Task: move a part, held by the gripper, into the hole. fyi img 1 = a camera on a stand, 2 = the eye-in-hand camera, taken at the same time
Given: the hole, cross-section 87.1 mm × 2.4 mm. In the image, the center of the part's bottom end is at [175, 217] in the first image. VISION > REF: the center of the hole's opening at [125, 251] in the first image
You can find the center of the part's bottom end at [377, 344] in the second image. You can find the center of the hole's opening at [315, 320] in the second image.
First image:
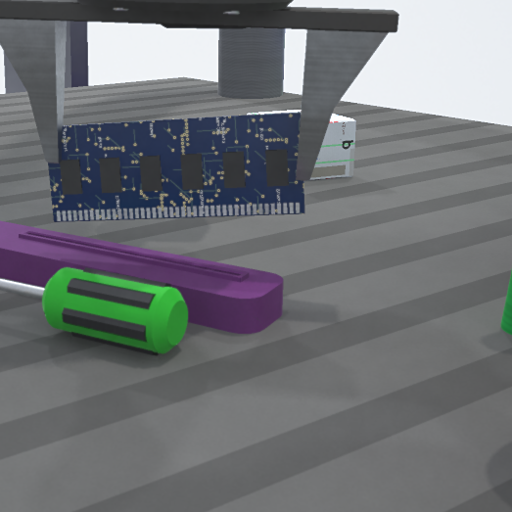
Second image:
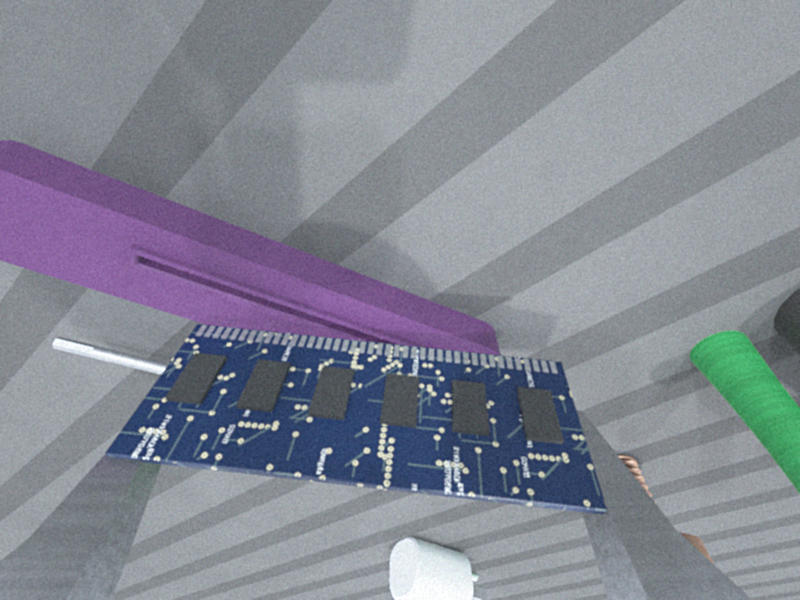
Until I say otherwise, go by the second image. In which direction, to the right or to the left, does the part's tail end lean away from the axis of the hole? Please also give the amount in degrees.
Left, 4.6°

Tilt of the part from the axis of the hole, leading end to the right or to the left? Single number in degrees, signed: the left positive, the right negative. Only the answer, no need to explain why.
-4.6

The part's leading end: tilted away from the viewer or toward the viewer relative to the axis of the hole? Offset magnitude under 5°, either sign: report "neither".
neither

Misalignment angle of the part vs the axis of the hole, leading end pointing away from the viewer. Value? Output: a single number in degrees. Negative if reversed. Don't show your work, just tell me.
1.1

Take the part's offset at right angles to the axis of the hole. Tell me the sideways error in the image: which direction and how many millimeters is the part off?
Right, 16.1 mm

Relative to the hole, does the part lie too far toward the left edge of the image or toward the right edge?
It lies too far toward the right edge.

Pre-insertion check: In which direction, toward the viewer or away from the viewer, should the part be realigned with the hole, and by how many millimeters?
Away from the viewer, 6.8 mm

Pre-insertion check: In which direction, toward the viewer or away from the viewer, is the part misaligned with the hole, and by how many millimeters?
Toward the viewer, 6.8 mm

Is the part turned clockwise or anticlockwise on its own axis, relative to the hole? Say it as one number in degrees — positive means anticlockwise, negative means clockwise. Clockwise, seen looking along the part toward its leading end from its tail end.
22.6
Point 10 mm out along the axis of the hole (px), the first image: [124, 223]
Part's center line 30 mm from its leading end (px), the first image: [169, 130]
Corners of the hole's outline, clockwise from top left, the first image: [28, 233], [32, 232], [237, 272], [234, 274]
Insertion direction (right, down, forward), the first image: [0.02, 0.97, 0.24]
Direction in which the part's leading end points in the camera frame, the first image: [0.09, 0.98, 0.19]
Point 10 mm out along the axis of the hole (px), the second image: [308, 349]
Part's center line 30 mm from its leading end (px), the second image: [355, 463]
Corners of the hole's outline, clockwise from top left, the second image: [143, 258], [454, 365], [450, 369], [143, 266]
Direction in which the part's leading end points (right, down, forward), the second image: [0.08, -0.62, 0.78]
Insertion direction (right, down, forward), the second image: [0.01, -0.65, 0.76]
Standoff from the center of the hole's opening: 11.5 mm
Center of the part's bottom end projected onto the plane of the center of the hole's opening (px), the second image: [379, 311]
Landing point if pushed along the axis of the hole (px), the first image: [175, 249]

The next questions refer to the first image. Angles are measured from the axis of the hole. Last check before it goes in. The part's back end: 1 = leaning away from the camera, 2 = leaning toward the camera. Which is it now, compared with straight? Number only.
1

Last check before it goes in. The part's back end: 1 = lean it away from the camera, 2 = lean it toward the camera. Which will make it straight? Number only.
2
